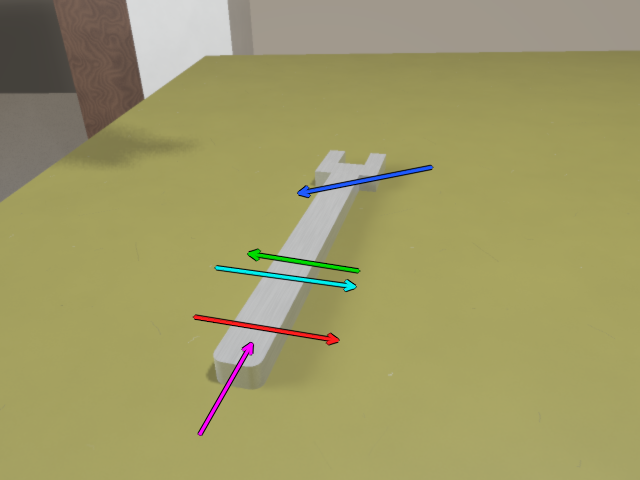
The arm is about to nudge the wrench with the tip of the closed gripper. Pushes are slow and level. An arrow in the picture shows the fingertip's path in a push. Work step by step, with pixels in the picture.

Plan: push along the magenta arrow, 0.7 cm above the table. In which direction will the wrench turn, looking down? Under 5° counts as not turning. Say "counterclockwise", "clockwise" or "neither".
Center of mass: (322, 221)
Path: (200, 433) to (251, 344)
The line of the push goes through the center of mass.
That leaves almost no lever to turn it.
Answer: neither
